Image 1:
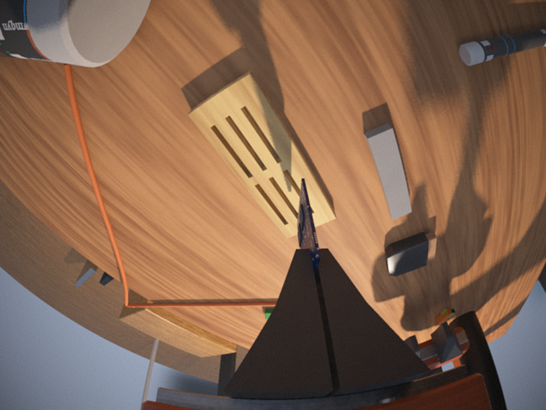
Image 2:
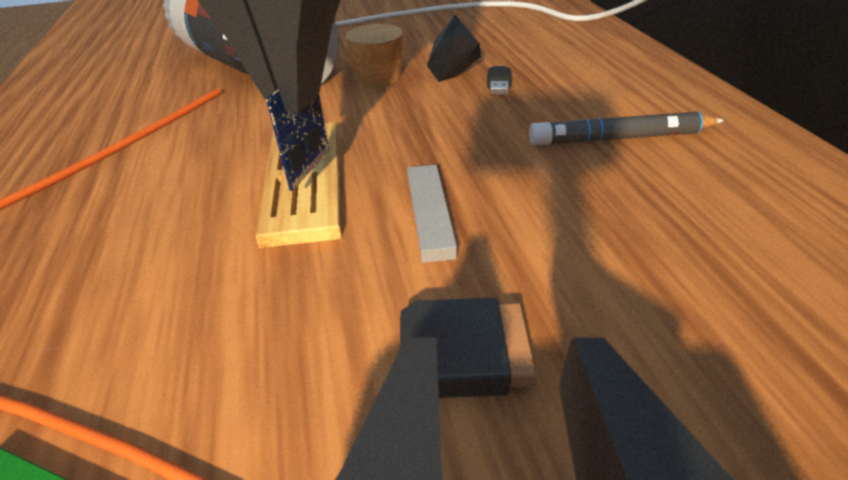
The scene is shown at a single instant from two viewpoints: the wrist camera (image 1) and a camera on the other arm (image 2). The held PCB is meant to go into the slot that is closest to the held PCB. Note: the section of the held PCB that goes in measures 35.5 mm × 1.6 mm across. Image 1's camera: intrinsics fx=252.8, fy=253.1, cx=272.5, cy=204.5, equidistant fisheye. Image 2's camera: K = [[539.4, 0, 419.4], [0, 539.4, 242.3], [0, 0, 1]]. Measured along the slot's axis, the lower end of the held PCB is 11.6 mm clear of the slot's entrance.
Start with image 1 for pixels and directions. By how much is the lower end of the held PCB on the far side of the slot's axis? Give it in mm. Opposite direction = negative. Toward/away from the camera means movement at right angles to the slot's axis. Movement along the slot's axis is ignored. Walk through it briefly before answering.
Image 1: leading end at (300, 203), slot at (299, 193)
Image 2: leading end at (310, 170), slot at (313, 191)
Let g be the gap along the axis, d the offset away from image 1's camera, and s the offset to the right in image 1
s ≈ -0.5 mm
In image 1 it looks 5.5 mm out along the axis: 0.6 g + 0.8 d = 5.5
In image 2 it looks 10.7 mm out along the axis: 0.84 g - 0.49 d - 0.25 s = 10.7
Solving: g = 11.5 mm, d = -1.8 mm
=> -1.8
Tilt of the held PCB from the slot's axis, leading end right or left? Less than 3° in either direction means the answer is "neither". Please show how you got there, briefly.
Leading end at (300, 203)
30 mm back along its center line: (307, 246)
If it were straight, that would be at (305, 243)
The difference has a component of 1.7 px right
At about 2.11 px/mm, that's 1.7 / 2.11 = 0.8 mm
Its rear end leans asin(0.8 / 30) = 2° that way, so its leading end points left
=> neither
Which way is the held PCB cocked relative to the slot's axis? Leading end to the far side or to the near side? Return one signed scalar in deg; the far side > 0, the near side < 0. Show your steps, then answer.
If it were straight, the held PCB would be seen about 39° from end-on
It's seen about 44° from end-on
Its rear end leans 44 - 39 = 5° to the far side, so its leading end points to the near side
=> -5
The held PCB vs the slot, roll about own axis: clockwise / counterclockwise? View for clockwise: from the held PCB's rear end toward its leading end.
clockwise
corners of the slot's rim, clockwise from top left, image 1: (282, 171), (287, 169), (314, 212), (310, 214)
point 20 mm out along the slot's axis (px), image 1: (302, 215)
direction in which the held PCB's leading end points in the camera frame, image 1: [-0.04, -0.68, 0.73]
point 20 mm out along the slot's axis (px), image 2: (306, 157)
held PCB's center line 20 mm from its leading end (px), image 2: (302, 135)
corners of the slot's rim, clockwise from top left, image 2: (311, 172), (317, 171), (316, 212), (309, 213)
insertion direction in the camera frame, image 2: [0.04, 0.77, 0.64]
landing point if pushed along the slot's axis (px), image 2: (314, 189)
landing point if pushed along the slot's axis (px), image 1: (298, 191)
